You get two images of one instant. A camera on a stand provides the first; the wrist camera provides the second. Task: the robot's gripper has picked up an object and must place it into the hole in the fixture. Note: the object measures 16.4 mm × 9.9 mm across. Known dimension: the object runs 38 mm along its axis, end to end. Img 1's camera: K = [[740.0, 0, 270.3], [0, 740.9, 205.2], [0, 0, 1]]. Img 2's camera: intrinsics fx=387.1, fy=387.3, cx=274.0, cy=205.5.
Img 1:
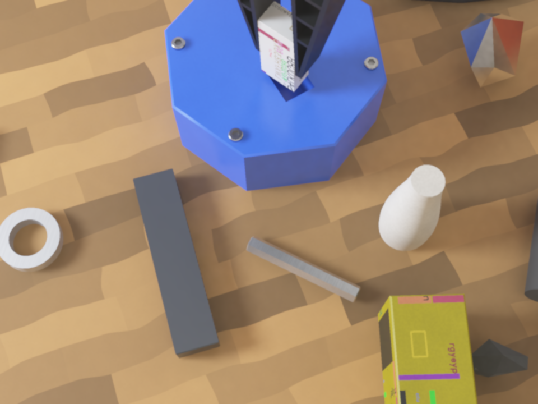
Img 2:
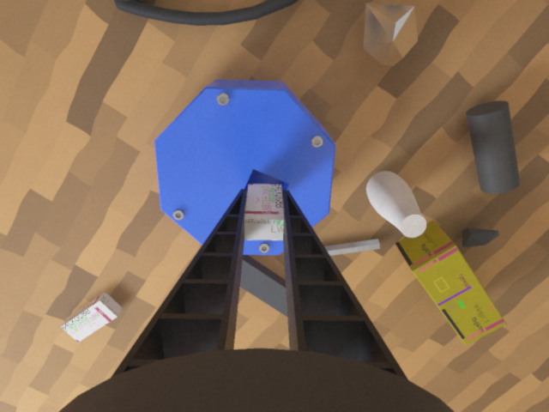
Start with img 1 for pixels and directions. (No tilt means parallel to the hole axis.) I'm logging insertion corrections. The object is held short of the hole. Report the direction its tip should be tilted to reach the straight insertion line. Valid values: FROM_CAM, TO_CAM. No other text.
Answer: TO_CAM

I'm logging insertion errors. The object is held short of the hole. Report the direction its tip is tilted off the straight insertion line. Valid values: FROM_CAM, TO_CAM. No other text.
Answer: FROM_CAM

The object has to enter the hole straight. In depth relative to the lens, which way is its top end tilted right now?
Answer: Toward the lens

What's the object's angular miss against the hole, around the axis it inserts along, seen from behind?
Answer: 23 degrees counterclockwise

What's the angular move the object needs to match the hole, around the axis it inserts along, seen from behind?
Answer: 23 degrees clockwise

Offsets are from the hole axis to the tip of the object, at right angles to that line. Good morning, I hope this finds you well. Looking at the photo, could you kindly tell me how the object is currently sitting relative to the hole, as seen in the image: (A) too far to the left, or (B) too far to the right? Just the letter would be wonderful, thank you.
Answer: A

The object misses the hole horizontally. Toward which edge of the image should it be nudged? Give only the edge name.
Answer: right

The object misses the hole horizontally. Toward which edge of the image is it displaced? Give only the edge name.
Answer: left
